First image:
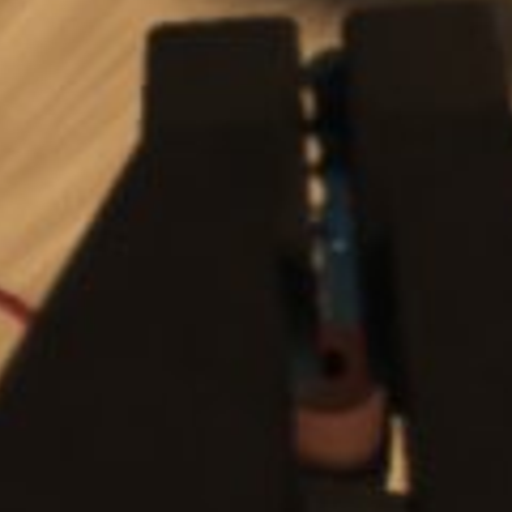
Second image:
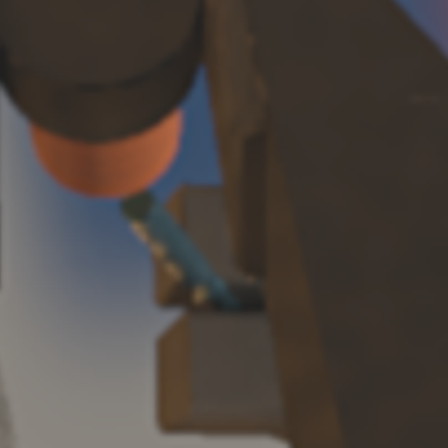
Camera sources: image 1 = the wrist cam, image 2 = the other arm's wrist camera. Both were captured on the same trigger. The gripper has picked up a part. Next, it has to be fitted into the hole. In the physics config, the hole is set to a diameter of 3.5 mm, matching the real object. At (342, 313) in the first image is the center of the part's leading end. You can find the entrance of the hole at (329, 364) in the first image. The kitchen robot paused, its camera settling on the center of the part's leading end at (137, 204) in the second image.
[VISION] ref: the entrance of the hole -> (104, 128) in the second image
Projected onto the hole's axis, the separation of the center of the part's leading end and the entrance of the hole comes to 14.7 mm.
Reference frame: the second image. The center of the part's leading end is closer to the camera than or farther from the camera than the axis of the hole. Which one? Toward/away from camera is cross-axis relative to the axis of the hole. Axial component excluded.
Closer
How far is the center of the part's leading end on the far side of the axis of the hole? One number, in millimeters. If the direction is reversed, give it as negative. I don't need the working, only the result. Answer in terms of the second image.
-1.1
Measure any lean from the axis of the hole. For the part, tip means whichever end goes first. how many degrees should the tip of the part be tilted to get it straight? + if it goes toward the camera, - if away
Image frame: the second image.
-2°
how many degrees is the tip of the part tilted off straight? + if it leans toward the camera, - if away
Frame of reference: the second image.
+2°
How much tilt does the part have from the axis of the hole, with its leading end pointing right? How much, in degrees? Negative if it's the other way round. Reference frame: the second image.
-12
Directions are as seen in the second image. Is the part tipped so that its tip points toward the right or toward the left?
Its tip points toward the left.
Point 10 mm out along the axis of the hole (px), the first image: (330, 316)
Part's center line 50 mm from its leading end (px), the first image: (322, 92)
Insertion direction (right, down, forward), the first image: [0.01, 0.59, 0.80]
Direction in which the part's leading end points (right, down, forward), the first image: [0.05, 0.41, 0.91]
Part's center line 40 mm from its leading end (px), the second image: (224, 308)
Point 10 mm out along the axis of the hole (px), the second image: (108, 174)
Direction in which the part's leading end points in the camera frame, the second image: [-0.26, -0.40, -0.88]
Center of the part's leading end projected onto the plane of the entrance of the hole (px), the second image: (135, 139)
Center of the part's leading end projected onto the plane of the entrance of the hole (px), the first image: (340, 385)
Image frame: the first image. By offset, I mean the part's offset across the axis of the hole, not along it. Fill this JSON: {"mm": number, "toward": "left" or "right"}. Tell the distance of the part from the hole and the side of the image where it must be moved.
{"mm": 1.1, "toward": "left"}
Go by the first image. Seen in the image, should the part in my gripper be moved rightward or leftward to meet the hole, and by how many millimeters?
Leftward, 1.1 mm
